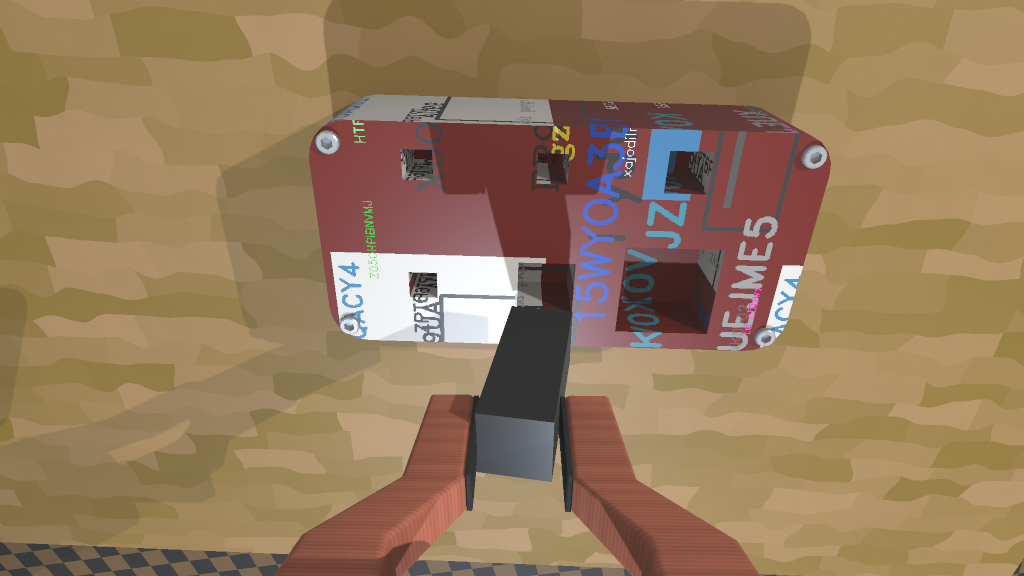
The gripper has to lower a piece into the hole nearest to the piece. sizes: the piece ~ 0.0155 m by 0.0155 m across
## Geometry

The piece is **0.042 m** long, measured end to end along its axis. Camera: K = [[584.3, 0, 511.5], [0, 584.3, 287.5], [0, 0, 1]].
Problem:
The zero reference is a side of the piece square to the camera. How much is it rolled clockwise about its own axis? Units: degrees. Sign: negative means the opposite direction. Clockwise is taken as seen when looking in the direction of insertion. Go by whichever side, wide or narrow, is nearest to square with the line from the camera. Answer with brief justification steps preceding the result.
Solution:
Across its tip, its midline runs from (511,331) to (571,337)
Square to the camera, that would run from (512,327) to (570,341)
So it's rolled about 10° counterclockwise
=> -10
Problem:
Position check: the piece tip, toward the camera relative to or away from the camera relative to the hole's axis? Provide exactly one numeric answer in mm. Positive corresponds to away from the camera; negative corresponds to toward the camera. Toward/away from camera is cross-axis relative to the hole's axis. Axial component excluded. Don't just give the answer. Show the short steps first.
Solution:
Tip at (541,334), hole at (545,288)
Gap along the axis ≈ 16.8 mm
Pushed straight in, it lands at (539,302)
Its miss has a component of 13.3 px away from the camera
Scale that way ≈ 3.1 px/mm
Offset = 13.3 / 3.1 = 4.3 mm
=> 4.3
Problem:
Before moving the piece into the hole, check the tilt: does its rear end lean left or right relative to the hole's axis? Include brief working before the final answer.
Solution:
Tip at (541,334)
30 mm back along its center line: (523,409)
If it were straight, that would be at (545,410)
The difference has a component of 22.4 px left
At about 4.67 px/mm, that's 22.4 / 4.67 = 4.8 mm
Its rear end leans asin(4.8 / 30) = 9° that way, so its tip points right
=> Left
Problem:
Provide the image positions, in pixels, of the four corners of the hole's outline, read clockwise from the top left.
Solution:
(518,262), (575,264), (571,313), (516,312)
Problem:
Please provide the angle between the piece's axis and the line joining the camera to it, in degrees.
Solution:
33°
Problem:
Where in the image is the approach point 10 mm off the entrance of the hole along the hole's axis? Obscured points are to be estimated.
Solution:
(547,306)
